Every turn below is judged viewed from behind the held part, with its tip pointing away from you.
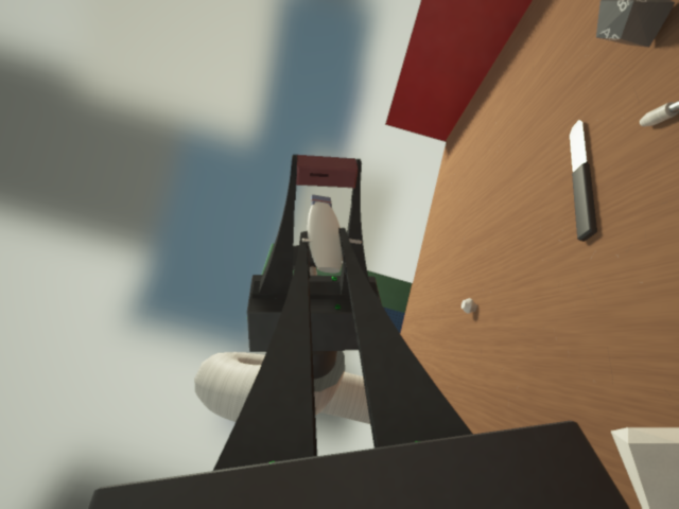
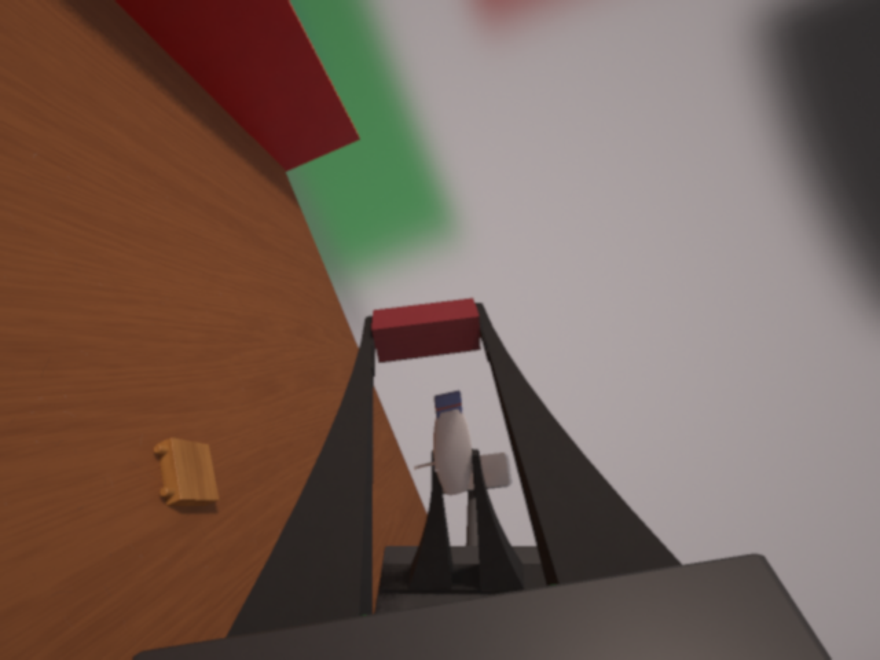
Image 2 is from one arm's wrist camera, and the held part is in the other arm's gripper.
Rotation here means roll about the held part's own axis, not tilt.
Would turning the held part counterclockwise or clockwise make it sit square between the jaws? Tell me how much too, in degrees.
counterclockwise, 16 degrees
